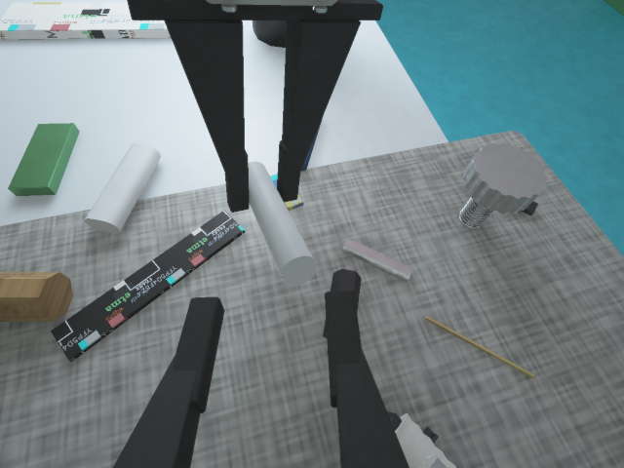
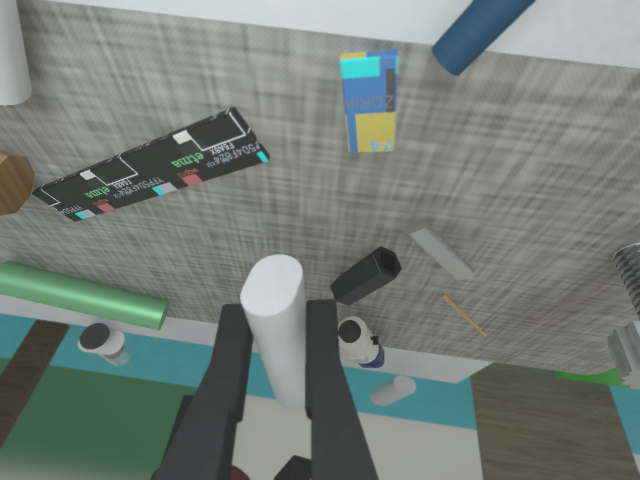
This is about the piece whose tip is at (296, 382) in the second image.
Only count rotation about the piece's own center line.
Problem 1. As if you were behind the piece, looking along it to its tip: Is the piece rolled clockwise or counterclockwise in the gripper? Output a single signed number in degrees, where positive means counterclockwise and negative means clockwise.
-15
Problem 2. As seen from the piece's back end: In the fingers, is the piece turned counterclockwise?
no
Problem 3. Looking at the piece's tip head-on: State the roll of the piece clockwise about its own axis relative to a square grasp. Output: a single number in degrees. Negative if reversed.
-15
